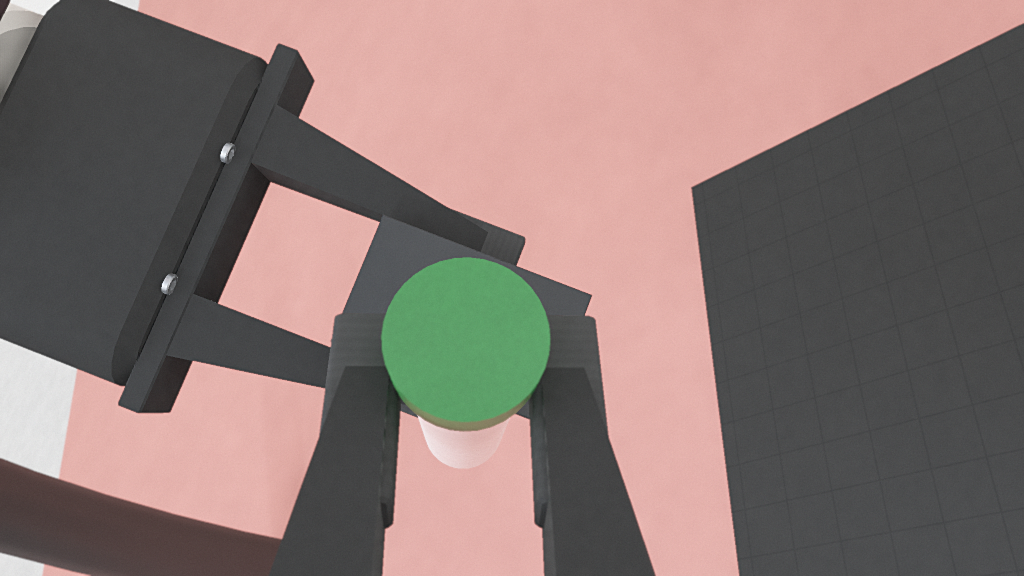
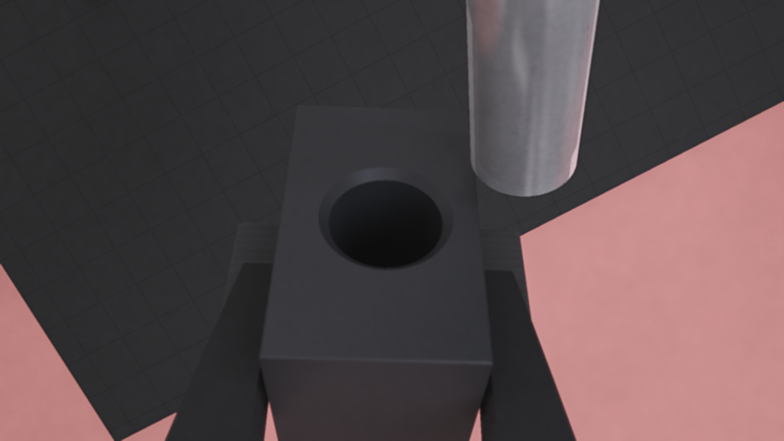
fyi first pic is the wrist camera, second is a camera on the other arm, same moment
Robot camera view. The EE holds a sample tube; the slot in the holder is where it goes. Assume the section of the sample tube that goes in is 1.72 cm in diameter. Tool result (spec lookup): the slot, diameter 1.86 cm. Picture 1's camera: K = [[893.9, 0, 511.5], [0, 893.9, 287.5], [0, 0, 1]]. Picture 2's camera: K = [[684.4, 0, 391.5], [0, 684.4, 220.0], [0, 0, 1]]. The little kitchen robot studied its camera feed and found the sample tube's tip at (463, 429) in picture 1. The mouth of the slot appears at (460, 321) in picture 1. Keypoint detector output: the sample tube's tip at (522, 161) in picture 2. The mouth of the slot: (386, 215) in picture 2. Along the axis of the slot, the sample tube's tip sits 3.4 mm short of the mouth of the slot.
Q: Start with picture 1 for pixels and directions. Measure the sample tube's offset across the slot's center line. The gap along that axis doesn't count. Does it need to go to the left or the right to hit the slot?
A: left
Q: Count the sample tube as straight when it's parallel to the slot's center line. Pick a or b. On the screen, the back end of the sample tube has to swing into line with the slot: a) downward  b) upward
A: a
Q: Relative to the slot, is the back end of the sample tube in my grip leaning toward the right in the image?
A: Yes
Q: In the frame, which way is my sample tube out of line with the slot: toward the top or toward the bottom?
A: bottom
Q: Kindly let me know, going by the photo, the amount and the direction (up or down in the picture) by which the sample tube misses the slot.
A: Down, 24.6 mm
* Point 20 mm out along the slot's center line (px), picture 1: (456, 312)
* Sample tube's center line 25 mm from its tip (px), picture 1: (463, 414)
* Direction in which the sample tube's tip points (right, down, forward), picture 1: [-0.06, 0.27, 0.96]
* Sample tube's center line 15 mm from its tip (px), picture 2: (526, 91)
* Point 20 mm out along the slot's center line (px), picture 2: (390, 121)
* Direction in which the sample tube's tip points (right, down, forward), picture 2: [0.11, 0.63, 0.77]
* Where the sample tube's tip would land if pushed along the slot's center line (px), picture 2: (519, 175)
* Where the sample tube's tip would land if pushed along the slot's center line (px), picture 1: (463, 429)
